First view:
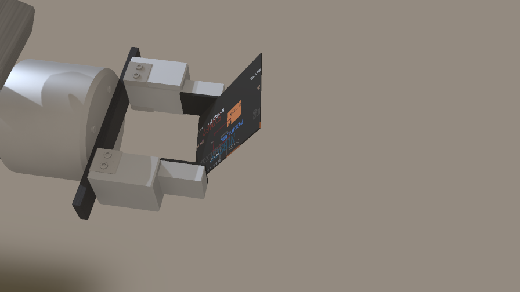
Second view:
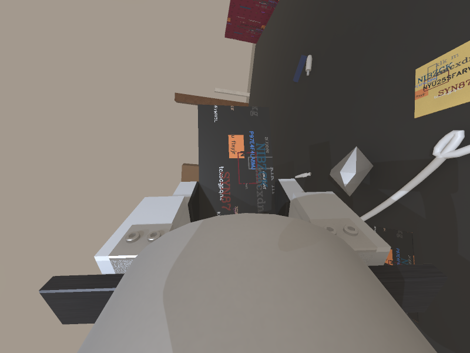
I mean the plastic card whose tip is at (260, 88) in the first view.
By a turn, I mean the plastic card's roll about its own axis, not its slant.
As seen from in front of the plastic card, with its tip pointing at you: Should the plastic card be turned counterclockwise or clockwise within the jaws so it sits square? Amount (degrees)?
clockwise, 8°
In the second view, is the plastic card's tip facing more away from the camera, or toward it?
away
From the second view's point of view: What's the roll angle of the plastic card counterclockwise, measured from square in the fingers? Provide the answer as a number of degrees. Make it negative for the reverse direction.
-8
